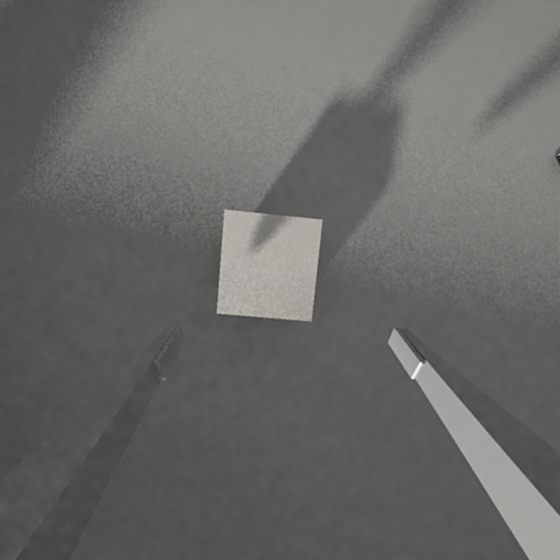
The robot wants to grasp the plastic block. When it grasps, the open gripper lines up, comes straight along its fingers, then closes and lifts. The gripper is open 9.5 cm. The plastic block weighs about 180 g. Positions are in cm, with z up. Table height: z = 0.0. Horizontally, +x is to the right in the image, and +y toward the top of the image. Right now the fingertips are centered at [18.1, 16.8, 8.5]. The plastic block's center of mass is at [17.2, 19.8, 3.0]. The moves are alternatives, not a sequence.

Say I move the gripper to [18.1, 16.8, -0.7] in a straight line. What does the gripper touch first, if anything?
The table

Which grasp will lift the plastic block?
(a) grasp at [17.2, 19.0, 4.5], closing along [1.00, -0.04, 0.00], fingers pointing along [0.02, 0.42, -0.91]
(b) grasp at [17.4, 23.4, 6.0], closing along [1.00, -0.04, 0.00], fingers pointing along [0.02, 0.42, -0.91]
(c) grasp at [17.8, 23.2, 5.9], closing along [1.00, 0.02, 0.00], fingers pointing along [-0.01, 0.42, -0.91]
(a)

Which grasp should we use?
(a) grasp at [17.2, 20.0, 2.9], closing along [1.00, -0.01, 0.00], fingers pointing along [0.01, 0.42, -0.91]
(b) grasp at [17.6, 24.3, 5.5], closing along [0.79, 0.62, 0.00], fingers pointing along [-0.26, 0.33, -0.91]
(a)

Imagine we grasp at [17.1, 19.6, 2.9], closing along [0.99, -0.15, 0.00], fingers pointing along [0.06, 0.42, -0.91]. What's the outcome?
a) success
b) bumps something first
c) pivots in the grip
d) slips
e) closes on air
a

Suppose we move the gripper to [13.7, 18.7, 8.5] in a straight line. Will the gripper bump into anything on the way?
No

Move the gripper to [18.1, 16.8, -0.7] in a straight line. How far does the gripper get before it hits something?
About 8.3 cm

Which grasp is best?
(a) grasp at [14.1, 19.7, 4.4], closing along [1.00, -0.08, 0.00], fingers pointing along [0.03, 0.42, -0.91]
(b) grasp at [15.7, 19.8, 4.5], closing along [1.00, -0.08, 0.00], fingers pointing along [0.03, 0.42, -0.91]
(b)

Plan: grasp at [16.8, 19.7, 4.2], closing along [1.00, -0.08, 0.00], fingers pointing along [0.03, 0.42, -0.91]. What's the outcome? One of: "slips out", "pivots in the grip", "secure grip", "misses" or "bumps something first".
secure grip

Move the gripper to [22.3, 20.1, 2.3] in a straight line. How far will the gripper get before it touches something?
About 3.1 cm

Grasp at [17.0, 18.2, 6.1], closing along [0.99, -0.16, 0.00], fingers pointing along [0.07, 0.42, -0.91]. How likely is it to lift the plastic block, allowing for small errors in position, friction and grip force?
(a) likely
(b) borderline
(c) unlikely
b

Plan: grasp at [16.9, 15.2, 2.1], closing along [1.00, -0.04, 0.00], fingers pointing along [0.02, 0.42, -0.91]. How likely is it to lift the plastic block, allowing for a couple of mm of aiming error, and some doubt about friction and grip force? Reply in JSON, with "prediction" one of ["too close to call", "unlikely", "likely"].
{"prediction": "unlikely"}

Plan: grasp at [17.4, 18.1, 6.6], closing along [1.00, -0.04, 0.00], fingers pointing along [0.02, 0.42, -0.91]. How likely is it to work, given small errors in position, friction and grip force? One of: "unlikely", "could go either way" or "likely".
unlikely
